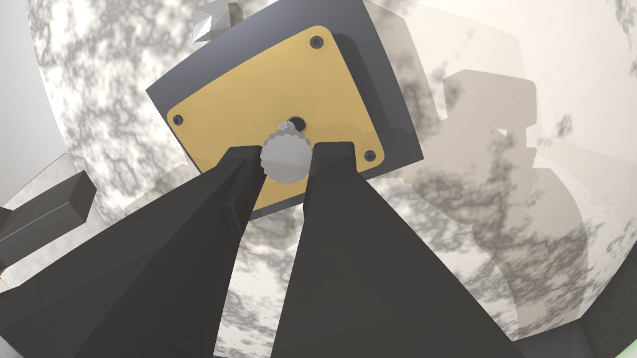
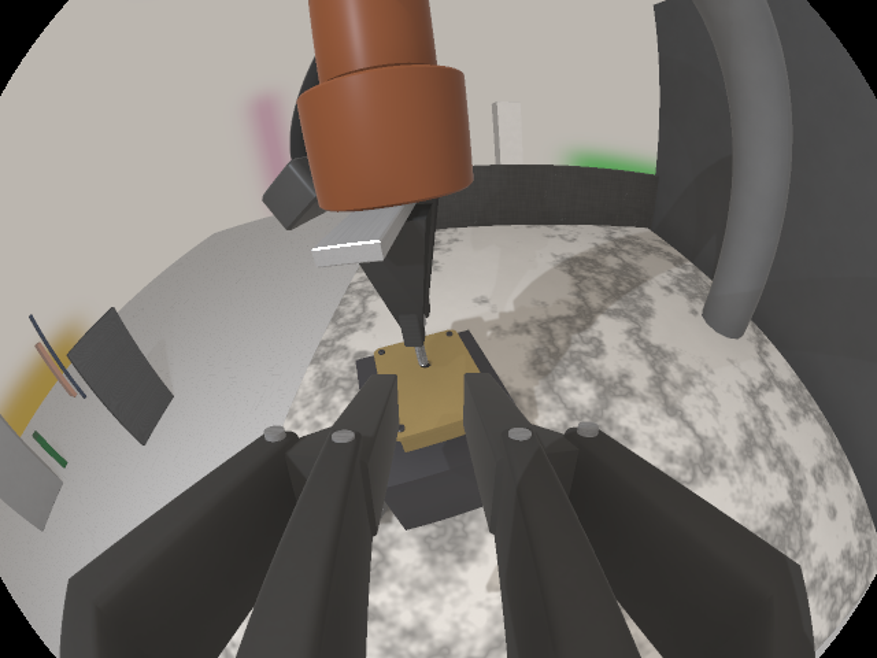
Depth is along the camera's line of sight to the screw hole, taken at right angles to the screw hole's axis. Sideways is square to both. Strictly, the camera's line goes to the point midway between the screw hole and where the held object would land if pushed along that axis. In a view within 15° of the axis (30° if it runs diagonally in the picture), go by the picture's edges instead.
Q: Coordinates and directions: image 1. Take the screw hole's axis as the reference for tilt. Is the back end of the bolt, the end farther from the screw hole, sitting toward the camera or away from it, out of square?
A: Toward the camera

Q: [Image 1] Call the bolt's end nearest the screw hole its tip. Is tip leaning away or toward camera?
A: away

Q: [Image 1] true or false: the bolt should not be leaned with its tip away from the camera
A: true

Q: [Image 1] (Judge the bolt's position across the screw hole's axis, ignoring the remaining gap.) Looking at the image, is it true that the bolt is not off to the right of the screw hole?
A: Yes

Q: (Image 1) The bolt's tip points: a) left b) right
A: a
